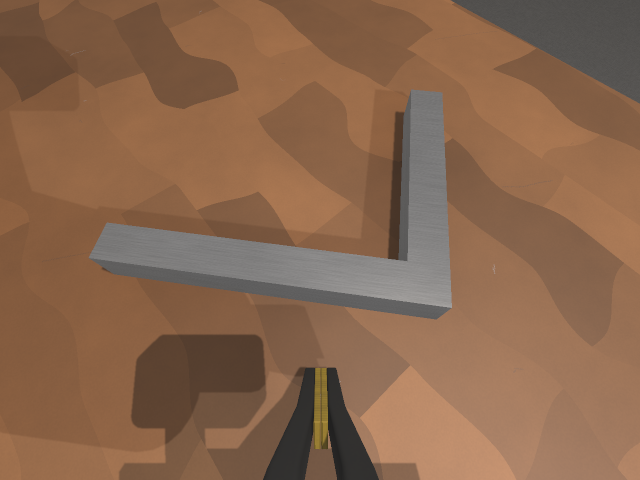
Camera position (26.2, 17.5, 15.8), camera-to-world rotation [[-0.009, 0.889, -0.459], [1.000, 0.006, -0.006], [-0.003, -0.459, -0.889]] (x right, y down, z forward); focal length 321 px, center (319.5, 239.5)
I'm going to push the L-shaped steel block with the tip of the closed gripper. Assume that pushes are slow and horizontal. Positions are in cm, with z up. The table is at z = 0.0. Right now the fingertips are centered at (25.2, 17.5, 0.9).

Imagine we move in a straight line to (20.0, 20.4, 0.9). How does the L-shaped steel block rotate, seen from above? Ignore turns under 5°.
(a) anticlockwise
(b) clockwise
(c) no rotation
a
